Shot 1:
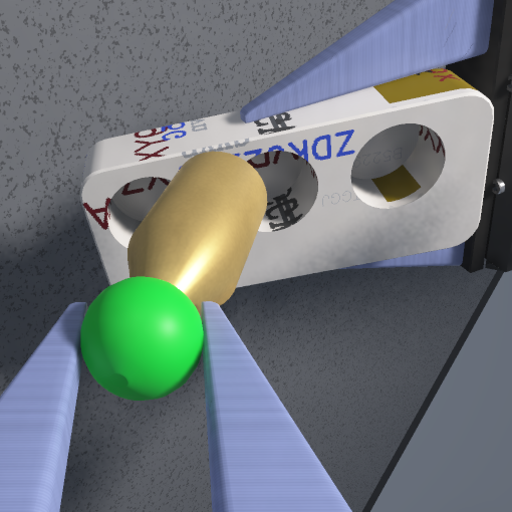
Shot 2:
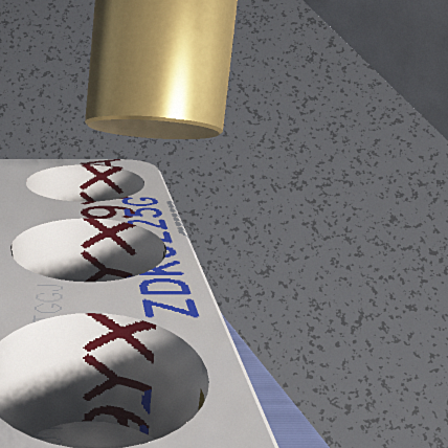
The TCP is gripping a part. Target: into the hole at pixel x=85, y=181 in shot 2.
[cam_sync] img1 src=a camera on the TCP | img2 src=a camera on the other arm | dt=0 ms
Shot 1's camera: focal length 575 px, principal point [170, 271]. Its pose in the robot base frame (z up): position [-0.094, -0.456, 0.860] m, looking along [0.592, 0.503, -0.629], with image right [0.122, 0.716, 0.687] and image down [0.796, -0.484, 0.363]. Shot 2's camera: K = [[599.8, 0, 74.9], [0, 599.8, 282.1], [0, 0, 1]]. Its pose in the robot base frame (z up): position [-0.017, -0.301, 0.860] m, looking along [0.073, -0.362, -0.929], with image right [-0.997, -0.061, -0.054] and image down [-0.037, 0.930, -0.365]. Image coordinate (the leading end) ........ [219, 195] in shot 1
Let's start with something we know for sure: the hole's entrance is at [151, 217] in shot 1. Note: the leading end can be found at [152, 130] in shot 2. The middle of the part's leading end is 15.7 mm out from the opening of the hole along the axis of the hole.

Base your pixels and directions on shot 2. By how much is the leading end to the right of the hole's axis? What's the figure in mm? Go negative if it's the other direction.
12.9
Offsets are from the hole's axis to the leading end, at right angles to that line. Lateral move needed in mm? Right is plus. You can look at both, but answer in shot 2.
-12.9 mm
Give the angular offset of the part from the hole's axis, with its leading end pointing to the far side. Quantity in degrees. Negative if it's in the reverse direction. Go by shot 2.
-20
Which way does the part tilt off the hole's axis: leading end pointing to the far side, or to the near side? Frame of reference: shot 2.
Near side
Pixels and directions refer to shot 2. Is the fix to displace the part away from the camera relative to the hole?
Yes
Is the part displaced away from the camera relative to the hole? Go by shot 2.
No
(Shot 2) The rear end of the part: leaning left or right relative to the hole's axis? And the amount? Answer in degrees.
3 degrees right
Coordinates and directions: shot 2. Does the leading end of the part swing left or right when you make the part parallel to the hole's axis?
Right
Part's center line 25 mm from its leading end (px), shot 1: [191, 247]
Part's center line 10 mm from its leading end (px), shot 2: [158, 71]
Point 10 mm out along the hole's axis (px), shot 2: [85, 135]
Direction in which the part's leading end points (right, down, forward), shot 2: [-0.08, 0.99, 0.12]
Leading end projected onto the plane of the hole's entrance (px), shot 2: [147, 214]
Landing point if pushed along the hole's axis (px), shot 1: [213, 167]
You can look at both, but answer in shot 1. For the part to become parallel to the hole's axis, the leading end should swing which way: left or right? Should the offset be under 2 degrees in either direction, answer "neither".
Left
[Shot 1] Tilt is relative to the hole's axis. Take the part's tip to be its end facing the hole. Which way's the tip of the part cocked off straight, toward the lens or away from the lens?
Away
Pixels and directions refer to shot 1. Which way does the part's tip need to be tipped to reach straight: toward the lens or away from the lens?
Toward the lens, by 3°.
